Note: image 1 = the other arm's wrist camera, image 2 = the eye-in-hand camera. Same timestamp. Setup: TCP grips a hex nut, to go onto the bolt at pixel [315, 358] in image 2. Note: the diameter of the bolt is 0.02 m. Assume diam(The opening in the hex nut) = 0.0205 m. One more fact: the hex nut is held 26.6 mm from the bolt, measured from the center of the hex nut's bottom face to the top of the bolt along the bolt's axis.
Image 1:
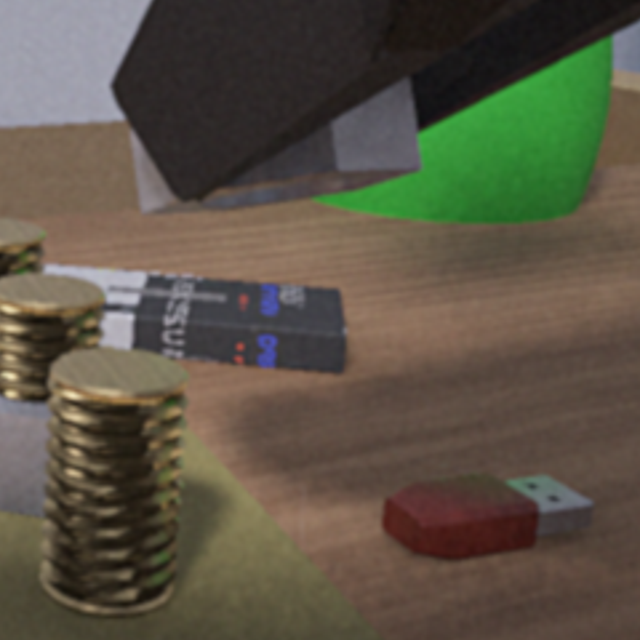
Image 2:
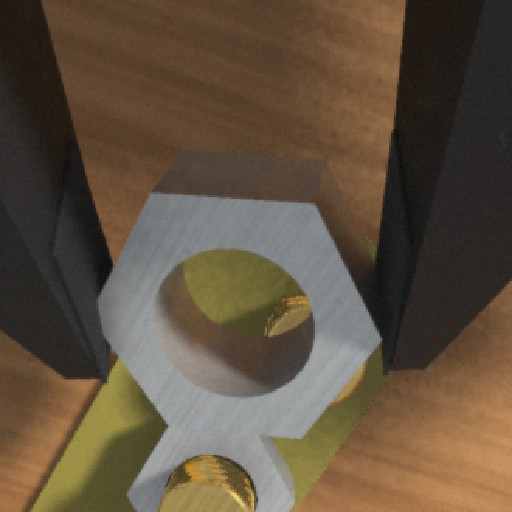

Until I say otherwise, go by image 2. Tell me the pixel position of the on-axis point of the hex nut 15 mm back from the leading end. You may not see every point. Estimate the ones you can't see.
(236, 320)
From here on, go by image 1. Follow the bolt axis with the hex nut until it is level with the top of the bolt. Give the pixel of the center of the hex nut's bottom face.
(262, 384)
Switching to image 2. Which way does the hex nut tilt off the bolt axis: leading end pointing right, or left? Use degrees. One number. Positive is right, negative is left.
7
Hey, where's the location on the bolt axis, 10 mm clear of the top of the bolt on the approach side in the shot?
(317, 368)
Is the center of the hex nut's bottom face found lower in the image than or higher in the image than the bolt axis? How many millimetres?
Higher, 16.9 mm
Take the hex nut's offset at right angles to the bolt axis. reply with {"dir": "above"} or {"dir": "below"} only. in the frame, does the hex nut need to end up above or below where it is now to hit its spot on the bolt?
{"dir": "below"}
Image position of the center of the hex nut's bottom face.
(253, 272)
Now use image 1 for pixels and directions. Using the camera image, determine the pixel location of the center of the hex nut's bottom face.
(278, 194)
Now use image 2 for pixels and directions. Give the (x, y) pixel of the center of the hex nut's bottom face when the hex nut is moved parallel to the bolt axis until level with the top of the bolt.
(259, 263)
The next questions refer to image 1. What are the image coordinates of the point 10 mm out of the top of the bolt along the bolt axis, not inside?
(123, 300)
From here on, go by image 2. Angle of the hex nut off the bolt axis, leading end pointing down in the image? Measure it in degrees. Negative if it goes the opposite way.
-20
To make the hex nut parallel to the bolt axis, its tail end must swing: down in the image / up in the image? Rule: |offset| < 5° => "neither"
Up
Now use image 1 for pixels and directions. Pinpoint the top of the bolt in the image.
(119, 368)
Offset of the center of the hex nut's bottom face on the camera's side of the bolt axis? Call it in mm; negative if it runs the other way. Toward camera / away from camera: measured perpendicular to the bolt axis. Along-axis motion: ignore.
1.7
